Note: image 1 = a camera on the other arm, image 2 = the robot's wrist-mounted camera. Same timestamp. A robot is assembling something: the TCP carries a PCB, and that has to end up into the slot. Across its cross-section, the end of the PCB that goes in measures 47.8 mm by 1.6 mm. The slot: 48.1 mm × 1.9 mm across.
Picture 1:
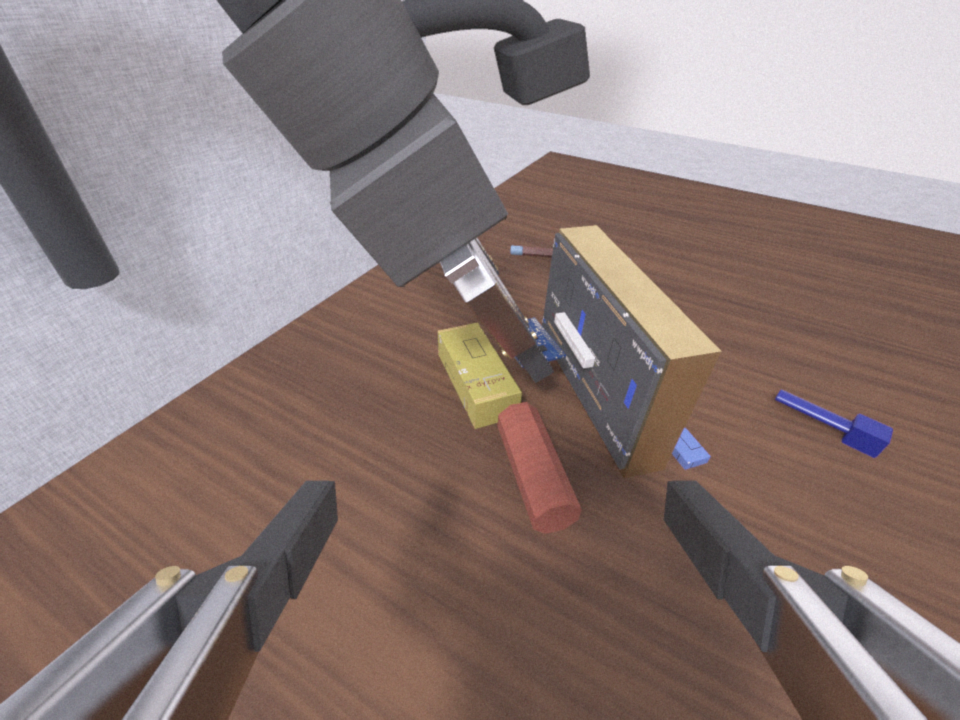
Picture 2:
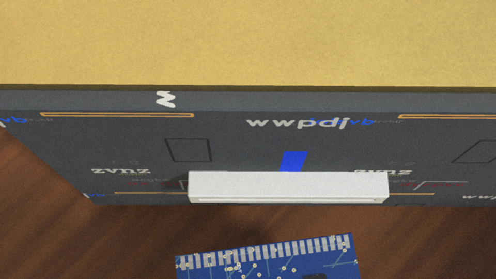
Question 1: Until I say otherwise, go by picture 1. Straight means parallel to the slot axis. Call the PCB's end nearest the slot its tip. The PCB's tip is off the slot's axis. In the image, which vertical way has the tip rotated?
Up
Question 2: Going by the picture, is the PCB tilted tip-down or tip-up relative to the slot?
tip-up
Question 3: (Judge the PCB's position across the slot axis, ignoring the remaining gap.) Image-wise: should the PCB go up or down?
Down
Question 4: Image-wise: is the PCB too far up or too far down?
Too far up
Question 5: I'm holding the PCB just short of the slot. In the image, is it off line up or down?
up
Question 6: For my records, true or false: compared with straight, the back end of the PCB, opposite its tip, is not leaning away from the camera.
True
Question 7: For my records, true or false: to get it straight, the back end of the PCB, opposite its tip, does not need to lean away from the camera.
False
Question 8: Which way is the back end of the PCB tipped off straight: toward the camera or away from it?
The back end is tipped toward the camera.
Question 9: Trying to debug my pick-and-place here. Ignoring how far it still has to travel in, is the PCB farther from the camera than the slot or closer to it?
Farther
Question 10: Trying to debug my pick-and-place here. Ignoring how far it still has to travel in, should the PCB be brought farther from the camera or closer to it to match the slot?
Closer
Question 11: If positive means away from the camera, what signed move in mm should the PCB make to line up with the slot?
-5.0 mm
